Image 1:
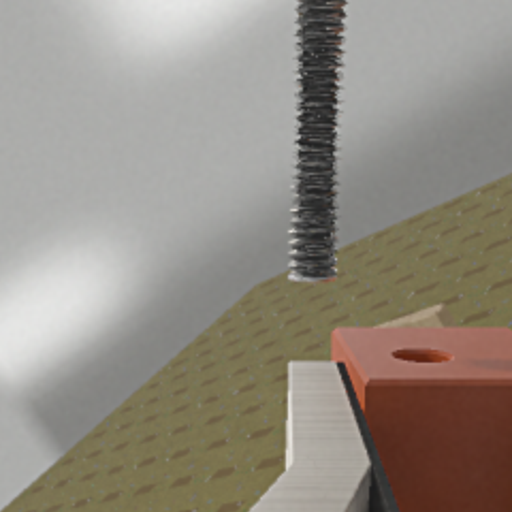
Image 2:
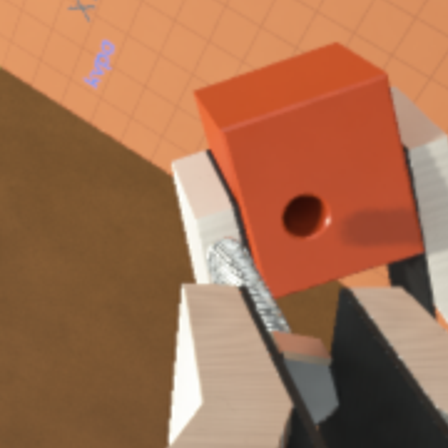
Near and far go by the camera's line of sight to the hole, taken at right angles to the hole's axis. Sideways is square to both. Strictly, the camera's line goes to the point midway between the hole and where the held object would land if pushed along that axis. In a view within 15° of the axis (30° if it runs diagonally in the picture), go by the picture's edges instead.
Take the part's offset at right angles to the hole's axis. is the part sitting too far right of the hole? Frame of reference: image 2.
no
